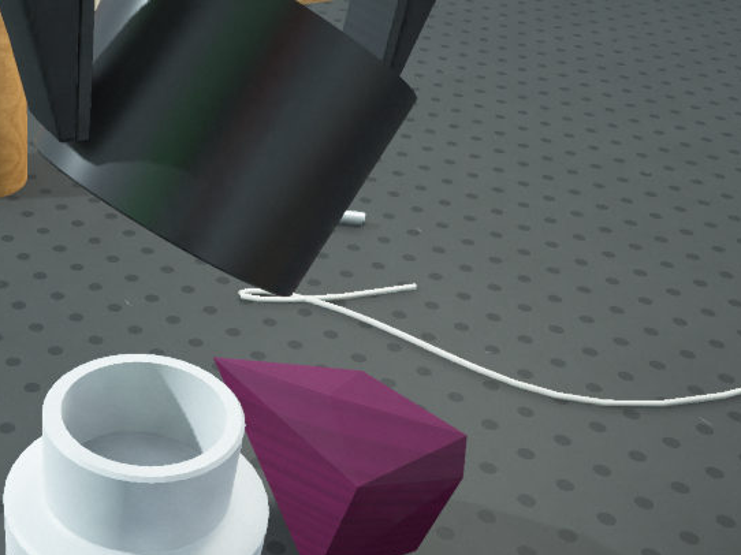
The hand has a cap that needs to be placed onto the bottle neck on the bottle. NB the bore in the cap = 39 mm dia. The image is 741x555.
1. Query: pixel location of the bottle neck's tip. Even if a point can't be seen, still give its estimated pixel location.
(143, 410)
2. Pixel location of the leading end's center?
(165, 219)
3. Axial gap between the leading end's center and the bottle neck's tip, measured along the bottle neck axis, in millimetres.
40.4 mm
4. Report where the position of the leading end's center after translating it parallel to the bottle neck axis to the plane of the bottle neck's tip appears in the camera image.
(145, 430)
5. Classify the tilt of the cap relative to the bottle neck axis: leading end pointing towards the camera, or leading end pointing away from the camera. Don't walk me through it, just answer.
towards
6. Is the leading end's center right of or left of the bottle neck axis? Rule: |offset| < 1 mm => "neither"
neither
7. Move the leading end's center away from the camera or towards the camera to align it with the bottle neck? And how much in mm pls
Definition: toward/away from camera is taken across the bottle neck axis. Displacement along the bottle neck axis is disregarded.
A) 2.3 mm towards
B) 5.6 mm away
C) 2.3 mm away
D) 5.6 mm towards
B
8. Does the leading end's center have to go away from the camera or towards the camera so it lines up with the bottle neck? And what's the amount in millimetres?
away, 5.6 mm
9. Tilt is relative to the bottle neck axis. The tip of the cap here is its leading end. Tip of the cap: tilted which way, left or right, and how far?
25° to the left
